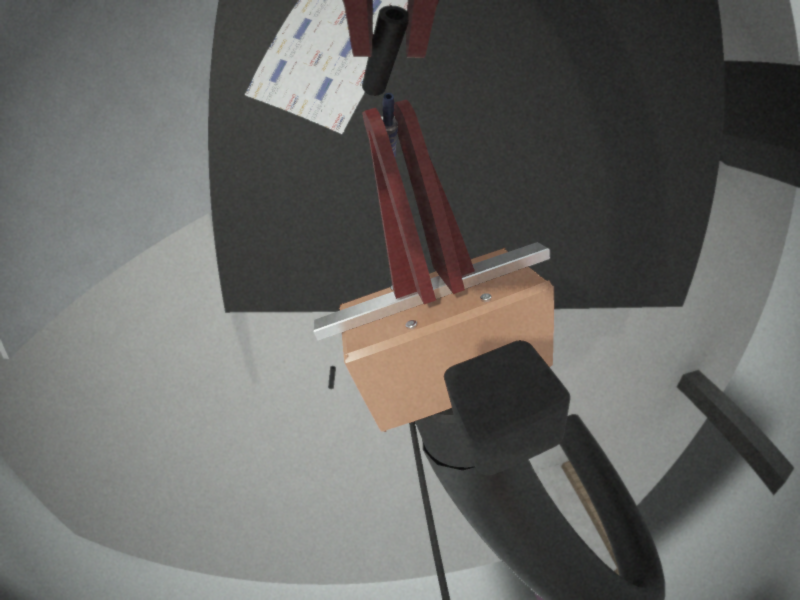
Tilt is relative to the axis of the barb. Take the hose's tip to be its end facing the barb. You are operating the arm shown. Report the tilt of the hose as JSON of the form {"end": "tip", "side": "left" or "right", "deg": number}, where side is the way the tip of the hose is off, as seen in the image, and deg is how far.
{"end": "tip", "side": "left", "deg": 10}

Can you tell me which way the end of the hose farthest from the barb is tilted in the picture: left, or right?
Right

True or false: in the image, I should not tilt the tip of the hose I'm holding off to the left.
True

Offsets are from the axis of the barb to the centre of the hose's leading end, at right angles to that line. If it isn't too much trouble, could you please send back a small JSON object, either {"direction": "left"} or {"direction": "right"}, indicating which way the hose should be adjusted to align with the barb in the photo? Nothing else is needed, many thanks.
{"direction": "right"}

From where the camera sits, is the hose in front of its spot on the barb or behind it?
behind

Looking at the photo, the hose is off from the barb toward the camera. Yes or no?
No

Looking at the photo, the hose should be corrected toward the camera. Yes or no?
Yes
